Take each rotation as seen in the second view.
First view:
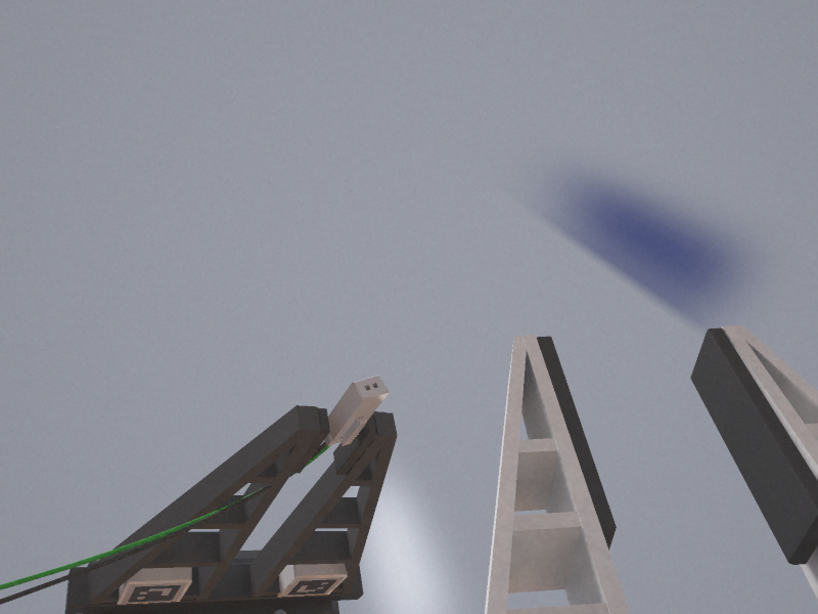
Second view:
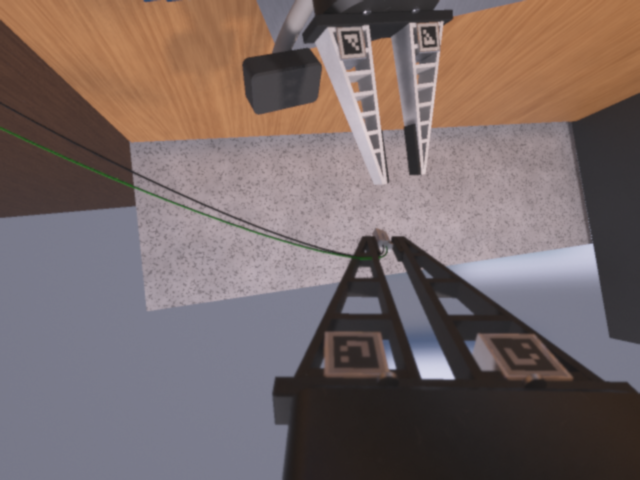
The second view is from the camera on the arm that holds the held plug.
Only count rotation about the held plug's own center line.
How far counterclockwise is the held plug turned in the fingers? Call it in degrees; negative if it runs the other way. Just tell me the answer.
-22
